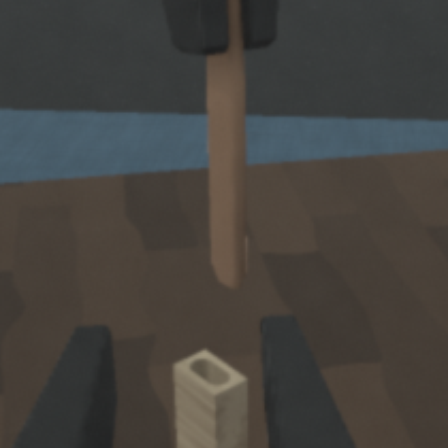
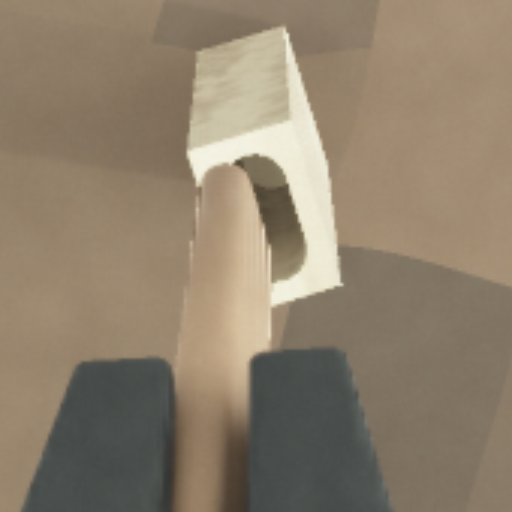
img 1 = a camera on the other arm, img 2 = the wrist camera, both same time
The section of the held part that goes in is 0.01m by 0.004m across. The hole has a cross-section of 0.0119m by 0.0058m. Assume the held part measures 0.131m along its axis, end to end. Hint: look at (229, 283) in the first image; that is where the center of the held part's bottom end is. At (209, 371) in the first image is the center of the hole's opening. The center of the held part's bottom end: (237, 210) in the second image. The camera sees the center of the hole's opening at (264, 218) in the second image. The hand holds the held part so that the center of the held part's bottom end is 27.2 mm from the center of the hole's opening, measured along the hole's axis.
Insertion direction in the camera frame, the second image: [-0.04, -0.13, 0.99]
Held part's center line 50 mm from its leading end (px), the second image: (218, 446)

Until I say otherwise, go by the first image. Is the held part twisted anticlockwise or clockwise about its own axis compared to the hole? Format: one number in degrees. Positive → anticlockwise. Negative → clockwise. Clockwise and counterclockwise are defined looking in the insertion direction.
-1
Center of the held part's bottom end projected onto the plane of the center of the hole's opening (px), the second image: (239, 134)

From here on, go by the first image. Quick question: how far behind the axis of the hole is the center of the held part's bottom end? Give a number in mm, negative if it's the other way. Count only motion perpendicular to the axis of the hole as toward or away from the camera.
-6.3
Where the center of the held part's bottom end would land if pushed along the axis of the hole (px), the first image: (231, 387)
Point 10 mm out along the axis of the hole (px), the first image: (208, 335)

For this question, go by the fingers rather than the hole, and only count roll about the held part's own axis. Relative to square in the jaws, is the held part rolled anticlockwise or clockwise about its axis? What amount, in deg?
Anticlockwise, 13 degrees

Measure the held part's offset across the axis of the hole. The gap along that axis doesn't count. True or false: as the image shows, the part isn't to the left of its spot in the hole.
True

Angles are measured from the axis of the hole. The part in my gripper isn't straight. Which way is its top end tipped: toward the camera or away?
Away from the camera.

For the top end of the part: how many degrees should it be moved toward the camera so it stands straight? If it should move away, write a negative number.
+2°

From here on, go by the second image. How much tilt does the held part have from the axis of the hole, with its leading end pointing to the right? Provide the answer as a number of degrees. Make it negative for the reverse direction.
1
